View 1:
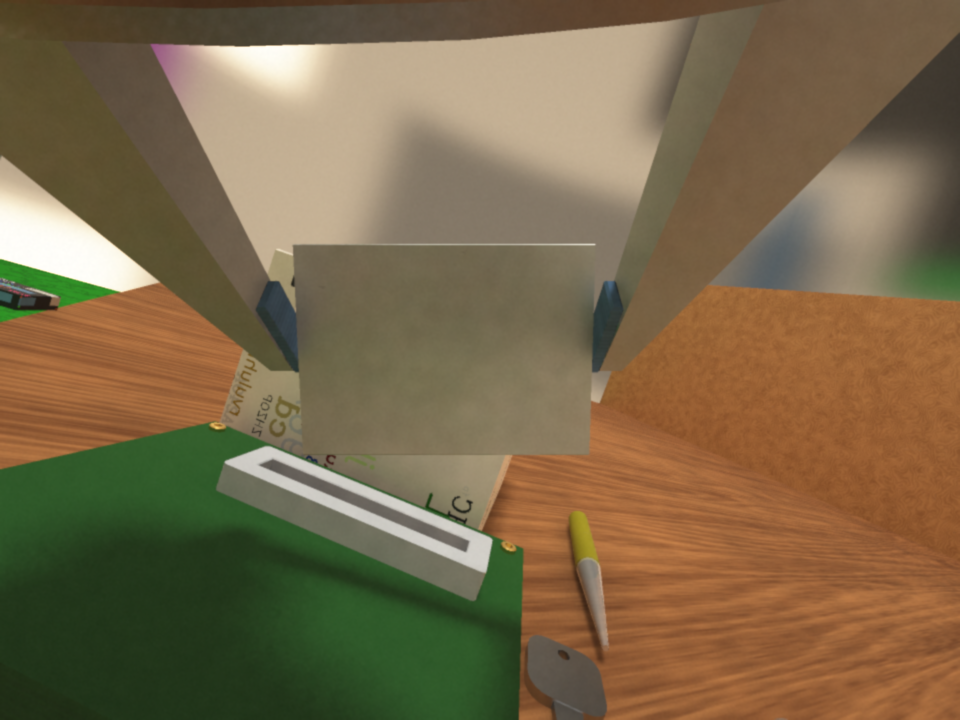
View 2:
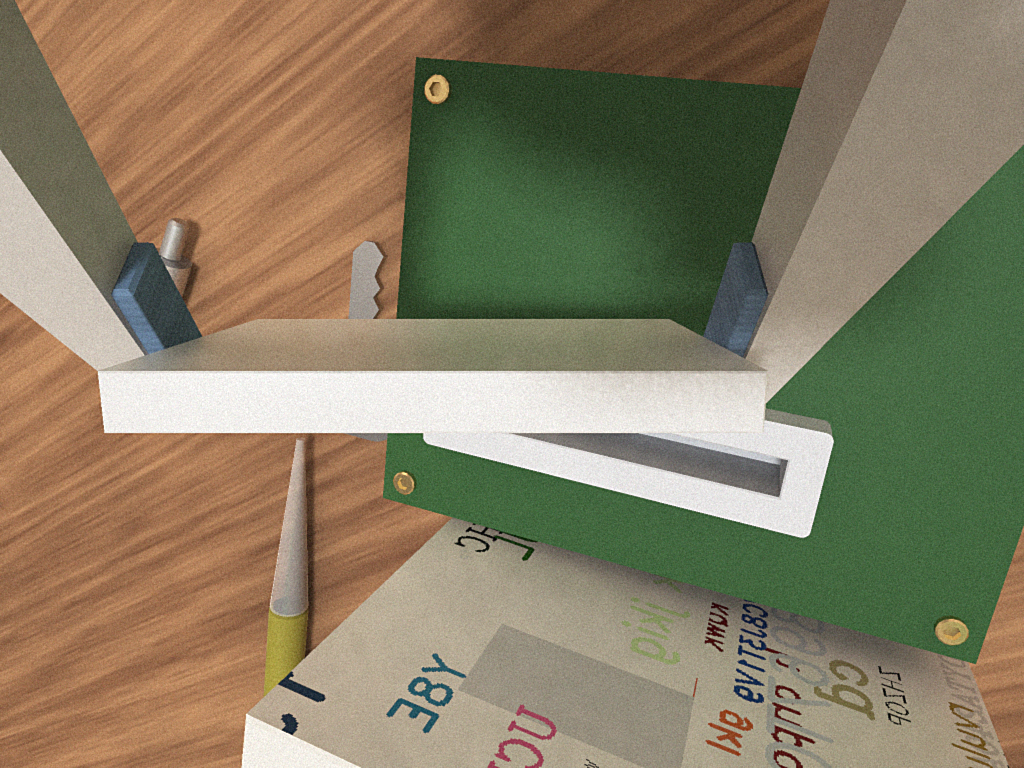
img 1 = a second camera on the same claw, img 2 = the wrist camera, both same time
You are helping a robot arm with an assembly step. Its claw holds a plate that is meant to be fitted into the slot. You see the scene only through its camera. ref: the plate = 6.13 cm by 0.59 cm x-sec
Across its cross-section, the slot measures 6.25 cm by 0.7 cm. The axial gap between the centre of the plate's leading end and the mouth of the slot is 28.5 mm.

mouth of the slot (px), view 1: (364, 502)
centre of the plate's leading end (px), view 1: (447, 450)
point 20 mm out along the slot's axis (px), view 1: (387, 435)
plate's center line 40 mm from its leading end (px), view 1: (445, 266)
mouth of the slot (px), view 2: (608, 439)
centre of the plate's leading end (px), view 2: (463, 338)
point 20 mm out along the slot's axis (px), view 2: (581, 475)
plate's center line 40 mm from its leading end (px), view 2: (437, 393)
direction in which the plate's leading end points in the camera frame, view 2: [0.00, -0.19, 0.98]
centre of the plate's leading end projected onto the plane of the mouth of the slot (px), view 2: (524, 311)
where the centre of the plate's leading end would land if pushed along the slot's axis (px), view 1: (405, 567)
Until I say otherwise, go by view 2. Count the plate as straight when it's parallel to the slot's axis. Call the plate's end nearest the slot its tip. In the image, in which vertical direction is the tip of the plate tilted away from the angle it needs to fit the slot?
Down
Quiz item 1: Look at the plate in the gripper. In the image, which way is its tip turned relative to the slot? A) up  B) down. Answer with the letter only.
B
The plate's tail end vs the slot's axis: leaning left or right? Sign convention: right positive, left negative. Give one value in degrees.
20
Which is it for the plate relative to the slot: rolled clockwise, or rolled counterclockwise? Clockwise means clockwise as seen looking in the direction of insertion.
counterclockwise
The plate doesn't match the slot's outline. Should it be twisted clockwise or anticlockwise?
clockwise
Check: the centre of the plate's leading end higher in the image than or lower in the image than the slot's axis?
higher
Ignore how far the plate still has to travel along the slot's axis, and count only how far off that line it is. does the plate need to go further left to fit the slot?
no
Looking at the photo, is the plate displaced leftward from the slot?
Yes
